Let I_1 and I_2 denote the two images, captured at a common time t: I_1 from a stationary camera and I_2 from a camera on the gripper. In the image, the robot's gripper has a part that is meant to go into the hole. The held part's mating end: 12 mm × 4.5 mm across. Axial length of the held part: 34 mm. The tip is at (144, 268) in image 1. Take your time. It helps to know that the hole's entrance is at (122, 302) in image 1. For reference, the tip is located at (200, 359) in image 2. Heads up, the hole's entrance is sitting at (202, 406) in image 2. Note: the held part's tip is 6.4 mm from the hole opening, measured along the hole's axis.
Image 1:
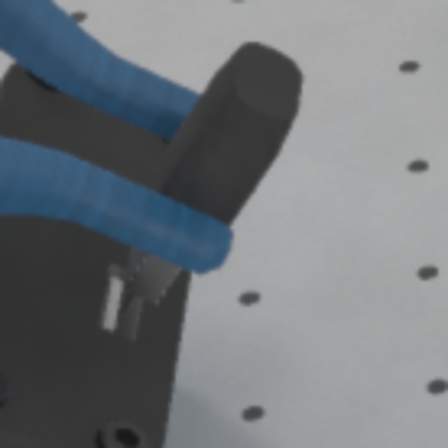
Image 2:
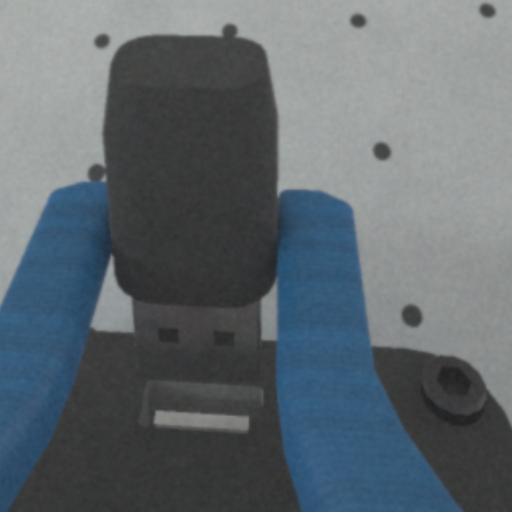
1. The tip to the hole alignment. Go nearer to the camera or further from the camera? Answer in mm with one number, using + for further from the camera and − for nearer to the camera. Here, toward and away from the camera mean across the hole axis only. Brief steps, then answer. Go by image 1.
Image 1: tip at (144, 268), hole at (122, 302)
Image 2: tip at (200, 359), hole at (202, 406)
Let g be the gap along the axis, d the offset away from image 1's camera, and s the offset to the right in image 1
s ≈ 0.0 mm
In image 1 it looks 5.0 mm out along the axis: 0.78 g + 0.62 d = 5.0
In image 2 it looks 0.0 mm across the axis (right is positive): -0.92 d + 0.39 s = 0.0
Solving: g = 6.4 mm, d = 0.0 mm
Answer: 0.0
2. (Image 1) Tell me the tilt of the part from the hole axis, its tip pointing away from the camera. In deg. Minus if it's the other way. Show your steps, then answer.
If it were straight, the part would be seen about 52° from end-on
It's seen about 52° from end-on
Its tail end leans 52 - 52 = 0°
Answer: 0
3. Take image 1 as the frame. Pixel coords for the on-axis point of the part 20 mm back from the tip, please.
(216, 159)
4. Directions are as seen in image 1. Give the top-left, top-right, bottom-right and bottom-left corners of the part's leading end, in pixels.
(133, 230), (166, 245), (156, 306), (122, 291)
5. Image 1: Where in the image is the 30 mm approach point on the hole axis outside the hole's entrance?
(229, 139)
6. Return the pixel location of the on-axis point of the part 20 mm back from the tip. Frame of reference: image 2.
(194, 196)
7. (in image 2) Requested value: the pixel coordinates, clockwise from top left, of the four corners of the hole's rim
(146, 379), (263, 386), (262, 434), (138, 426)
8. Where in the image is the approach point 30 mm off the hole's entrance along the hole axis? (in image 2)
(193, 163)
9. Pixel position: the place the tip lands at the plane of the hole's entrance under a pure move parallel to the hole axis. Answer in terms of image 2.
(202, 406)
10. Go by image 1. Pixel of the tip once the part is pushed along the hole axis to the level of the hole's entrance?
(122, 302)
